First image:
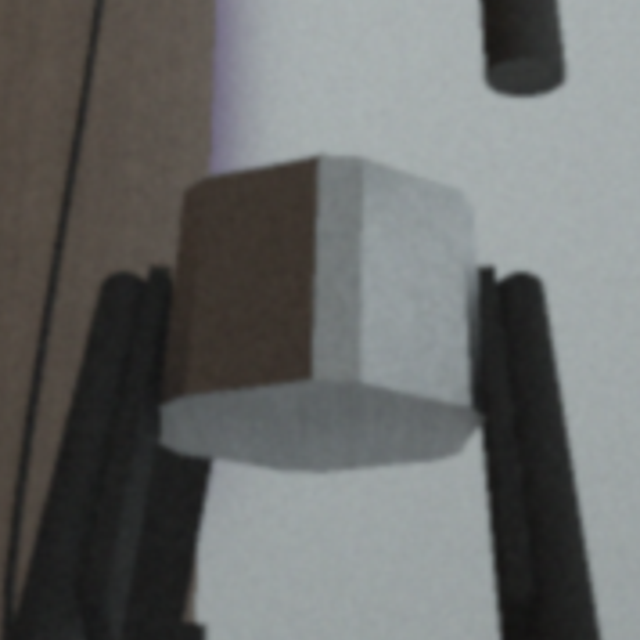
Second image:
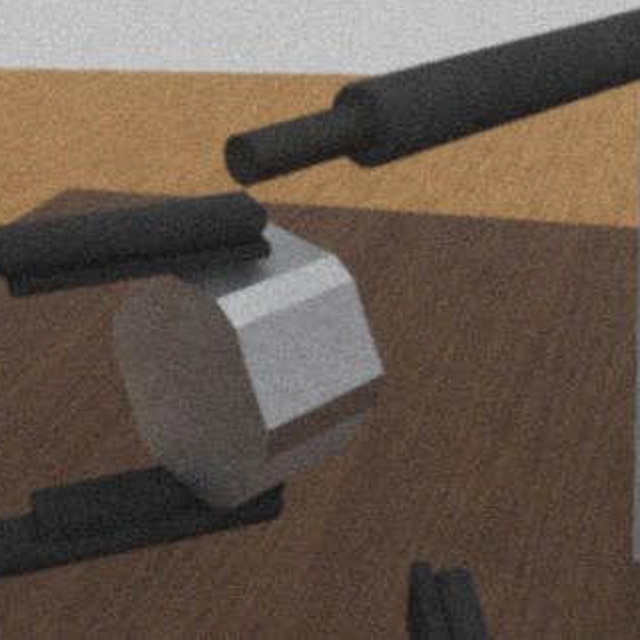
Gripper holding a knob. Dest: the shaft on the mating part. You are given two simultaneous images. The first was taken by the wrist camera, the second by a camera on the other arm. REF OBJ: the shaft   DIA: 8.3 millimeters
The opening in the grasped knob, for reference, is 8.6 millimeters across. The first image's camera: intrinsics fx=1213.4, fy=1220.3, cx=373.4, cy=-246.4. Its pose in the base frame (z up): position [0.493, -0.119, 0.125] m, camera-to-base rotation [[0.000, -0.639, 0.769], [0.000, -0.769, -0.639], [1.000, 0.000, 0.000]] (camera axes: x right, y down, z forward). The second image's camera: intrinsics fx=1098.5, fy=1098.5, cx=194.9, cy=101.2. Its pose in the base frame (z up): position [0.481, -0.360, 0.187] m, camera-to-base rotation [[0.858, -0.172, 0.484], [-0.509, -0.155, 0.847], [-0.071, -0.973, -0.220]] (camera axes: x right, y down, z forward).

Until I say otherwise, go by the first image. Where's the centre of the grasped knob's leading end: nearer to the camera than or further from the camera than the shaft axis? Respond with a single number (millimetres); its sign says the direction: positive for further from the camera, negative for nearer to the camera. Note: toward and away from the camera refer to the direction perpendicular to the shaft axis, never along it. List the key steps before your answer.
The first image: leading end at (324,219), shaft at (525,78)
The second image: leading end at (298,335), shaft at (241,160)
Let g be the gap along the axis, d the offset away from the first image's camera, and s the offset to the right in the first image
s ≈ -21.4 mm
In the first image it looks 13.3 mm out along the axis: 0.89 g + 0.46 d + 0.04 s = 13.3
In the second image it looks -0.8 mm out along the axis: 0.79 g - 0.58 d - 0.19 s = -0.8
Solving: g = 6.8 mm, d = 17.6 mm
Answer: 17.6

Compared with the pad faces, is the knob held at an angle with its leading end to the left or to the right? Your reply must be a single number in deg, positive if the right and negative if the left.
0

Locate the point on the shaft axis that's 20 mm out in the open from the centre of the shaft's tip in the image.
(544,283)

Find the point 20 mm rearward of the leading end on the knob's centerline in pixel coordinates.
(318,425)

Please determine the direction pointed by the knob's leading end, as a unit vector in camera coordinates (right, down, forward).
[0.00, -0.74, 0.68]

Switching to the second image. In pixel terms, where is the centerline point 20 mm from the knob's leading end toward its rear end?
(186,383)

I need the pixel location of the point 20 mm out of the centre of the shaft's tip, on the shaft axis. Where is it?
(134,191)

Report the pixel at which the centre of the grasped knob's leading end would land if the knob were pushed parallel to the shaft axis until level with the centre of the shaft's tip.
(332,319)

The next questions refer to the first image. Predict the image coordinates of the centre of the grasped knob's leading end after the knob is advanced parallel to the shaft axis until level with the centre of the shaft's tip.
(326,158)
